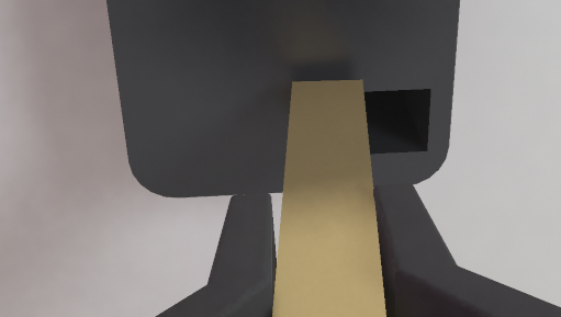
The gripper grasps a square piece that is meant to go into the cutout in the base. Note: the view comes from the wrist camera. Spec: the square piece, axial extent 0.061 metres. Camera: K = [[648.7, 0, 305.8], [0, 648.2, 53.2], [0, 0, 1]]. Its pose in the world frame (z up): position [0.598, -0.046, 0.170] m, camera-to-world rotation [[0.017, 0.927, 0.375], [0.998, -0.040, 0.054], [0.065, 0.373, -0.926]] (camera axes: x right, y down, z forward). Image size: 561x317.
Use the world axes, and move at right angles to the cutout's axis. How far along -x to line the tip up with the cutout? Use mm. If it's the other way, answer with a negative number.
-6
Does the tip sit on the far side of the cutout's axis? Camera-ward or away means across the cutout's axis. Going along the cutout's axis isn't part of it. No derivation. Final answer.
No
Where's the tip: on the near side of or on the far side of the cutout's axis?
Near side
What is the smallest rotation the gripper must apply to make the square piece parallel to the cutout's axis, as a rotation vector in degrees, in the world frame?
[-5, -6, 0]
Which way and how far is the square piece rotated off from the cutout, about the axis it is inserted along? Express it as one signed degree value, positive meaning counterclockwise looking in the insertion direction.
+2°
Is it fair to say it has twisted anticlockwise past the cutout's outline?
Yes
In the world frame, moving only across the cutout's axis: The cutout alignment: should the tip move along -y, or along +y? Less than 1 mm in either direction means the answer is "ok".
+y
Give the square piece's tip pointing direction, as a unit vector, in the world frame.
[-0.11, 0.09, -0.99]
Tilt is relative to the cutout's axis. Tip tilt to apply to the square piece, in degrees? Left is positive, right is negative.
+7°
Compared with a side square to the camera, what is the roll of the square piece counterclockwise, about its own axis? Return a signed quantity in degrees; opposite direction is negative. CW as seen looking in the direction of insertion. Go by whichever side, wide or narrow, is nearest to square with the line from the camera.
1
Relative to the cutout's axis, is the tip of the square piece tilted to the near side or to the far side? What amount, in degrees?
Near side, 5°
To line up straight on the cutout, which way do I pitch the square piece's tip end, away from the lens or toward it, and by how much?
Away from the lens, 5°
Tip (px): (328, 110)
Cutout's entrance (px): (394, 122)
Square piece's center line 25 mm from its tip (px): (329, 186)
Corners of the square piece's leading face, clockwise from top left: (292, 81), (362, 79), (363, 137), (296, 138)
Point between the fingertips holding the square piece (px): (324, 233)
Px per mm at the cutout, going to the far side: 3.8
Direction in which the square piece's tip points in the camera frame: [0.03, -0.48, 0.88]
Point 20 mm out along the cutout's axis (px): (413, 169)
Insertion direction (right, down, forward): [-0.07, -0.37, 0.93]
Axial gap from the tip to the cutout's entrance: 5 mm
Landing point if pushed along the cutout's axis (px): (326, 100)
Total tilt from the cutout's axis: 8°
